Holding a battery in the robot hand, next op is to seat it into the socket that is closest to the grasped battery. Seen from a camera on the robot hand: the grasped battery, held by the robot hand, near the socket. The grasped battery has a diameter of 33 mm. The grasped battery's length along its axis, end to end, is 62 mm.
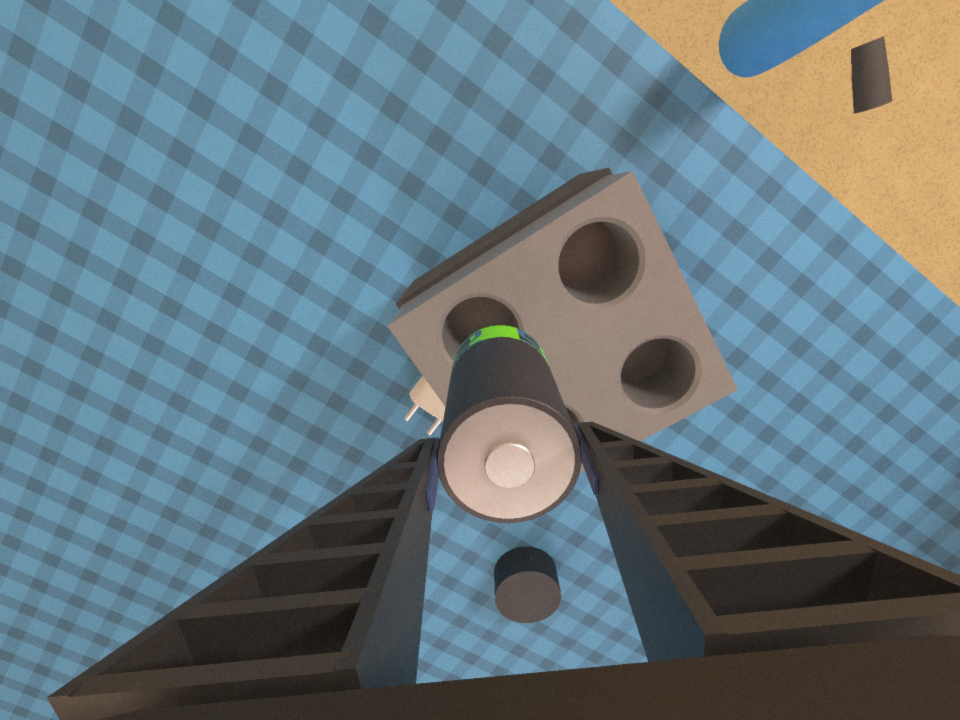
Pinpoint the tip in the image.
x=499, y=371
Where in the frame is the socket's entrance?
x=480, y=336
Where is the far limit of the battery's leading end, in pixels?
x=501, y=414
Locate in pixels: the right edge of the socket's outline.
x=519, y=334
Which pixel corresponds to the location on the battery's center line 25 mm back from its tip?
x=502, y=400
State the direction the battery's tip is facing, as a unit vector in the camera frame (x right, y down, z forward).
[-0.02, -0.33, 0.94]
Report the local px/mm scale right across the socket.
2.3
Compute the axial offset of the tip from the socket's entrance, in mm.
44 mm
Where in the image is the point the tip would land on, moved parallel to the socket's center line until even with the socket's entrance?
x=496, y=336
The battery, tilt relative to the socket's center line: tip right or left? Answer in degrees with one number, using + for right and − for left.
0.0
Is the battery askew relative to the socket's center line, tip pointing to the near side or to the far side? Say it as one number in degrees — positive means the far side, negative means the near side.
0.0
